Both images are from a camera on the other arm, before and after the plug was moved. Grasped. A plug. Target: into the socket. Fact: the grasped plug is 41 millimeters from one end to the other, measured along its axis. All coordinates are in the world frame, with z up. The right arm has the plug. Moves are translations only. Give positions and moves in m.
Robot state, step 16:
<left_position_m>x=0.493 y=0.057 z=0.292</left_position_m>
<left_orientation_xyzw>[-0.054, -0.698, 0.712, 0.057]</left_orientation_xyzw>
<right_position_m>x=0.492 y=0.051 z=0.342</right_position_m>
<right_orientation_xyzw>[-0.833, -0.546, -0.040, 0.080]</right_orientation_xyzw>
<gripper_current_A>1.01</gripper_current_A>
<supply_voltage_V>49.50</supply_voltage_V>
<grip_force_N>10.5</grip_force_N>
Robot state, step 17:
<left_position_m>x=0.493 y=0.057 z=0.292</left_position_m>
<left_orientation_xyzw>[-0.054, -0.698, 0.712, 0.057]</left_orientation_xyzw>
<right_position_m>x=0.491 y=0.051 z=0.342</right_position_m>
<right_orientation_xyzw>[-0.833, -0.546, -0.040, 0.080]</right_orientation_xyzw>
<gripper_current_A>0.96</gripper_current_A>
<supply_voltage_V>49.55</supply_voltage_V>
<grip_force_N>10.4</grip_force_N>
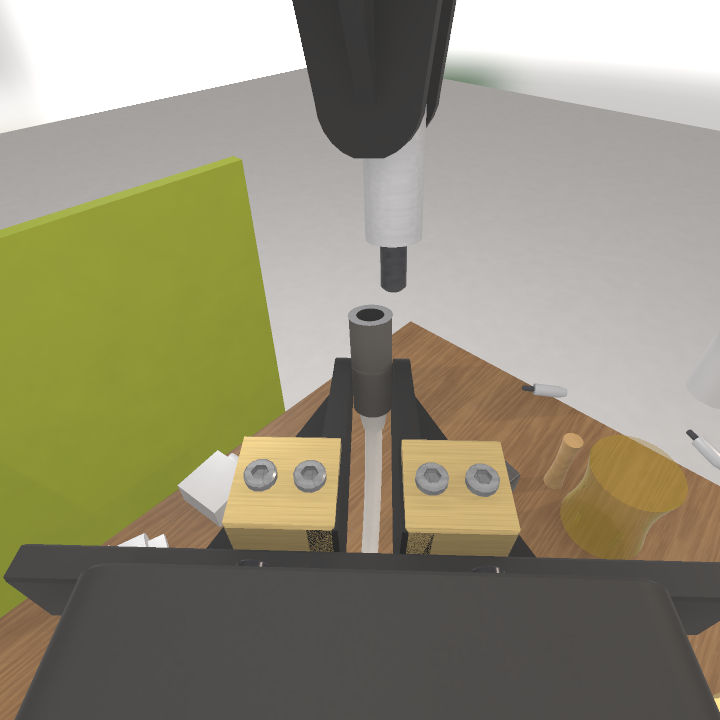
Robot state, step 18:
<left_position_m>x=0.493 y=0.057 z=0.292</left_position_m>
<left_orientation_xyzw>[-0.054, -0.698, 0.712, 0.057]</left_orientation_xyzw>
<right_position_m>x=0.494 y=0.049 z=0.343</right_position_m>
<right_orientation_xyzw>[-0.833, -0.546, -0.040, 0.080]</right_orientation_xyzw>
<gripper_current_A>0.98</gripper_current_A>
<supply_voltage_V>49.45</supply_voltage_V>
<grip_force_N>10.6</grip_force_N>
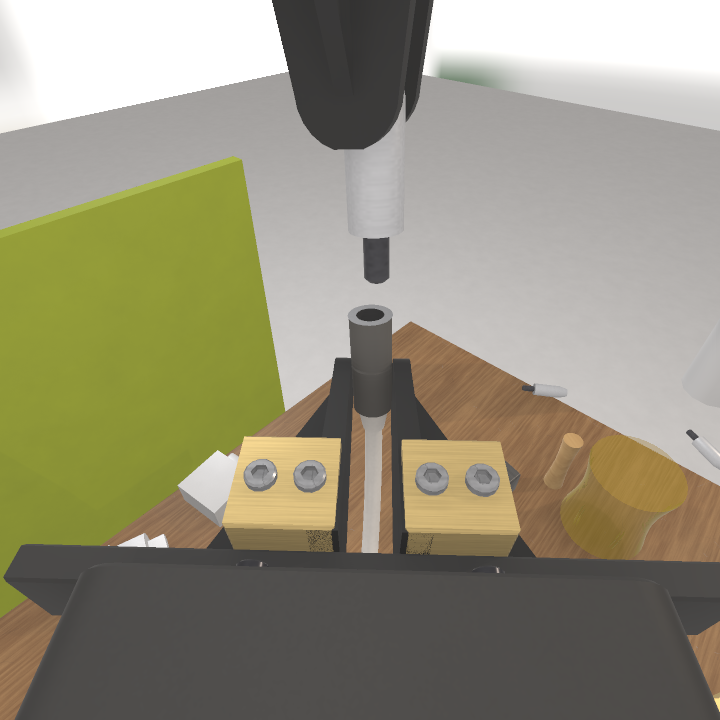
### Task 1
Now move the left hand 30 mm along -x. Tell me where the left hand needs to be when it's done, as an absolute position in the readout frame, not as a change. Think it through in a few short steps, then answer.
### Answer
Now at x=0.493 y=0.057 z=0.292
Move by x=-0.030 y=0.000 z=0.000
x: 0.493 - 0.030 = 0.463
y: 0.057 + 0.000 = 0.057
z: 0.292 + 0.000 = 0.292
Final answer: x=0.463 y=0.057 z=0.292
